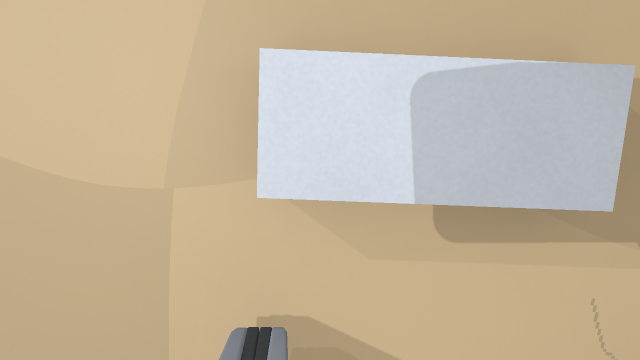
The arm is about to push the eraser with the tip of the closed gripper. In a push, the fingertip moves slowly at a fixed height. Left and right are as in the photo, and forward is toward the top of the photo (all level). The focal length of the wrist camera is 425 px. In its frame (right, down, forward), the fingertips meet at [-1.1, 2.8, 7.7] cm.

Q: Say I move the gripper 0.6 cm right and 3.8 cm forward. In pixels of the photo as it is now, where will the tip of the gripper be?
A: [288, 126]

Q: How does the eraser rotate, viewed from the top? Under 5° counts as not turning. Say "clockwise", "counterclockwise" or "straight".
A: clockwise

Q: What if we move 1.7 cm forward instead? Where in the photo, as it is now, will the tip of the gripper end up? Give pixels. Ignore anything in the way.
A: [258, 242]
